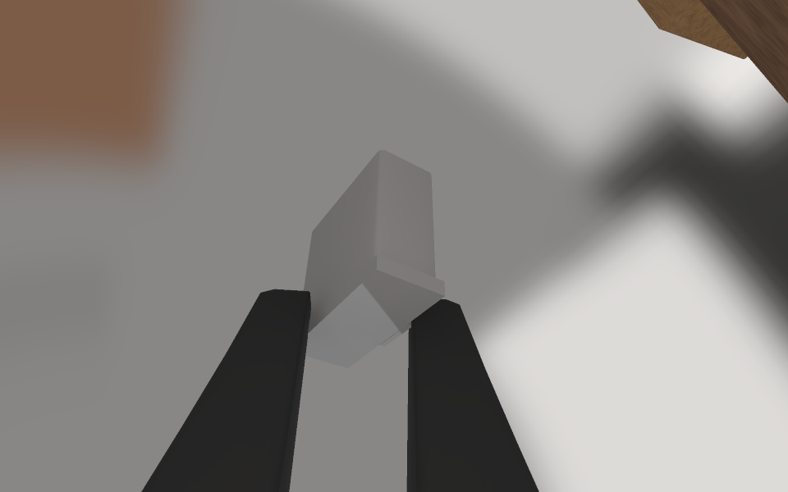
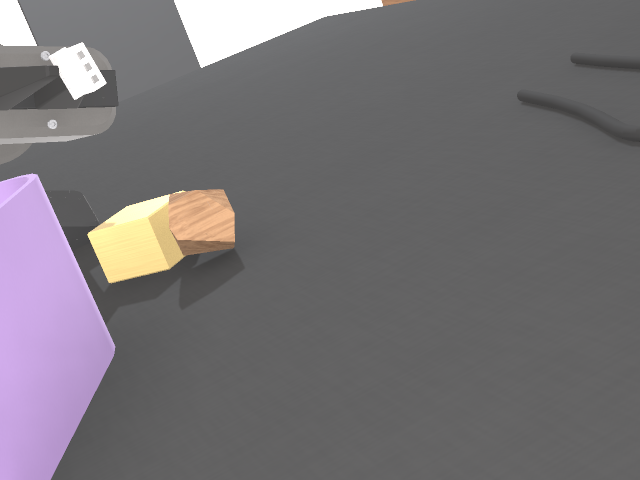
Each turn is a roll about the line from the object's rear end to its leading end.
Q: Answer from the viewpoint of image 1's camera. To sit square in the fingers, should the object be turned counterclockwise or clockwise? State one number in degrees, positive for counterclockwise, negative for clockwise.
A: 28
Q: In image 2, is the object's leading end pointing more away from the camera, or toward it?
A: toward
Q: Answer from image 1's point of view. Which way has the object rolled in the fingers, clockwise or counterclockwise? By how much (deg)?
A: clockwise, 28°
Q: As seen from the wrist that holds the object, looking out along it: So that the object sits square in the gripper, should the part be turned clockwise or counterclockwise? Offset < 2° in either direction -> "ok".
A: counterclockwise
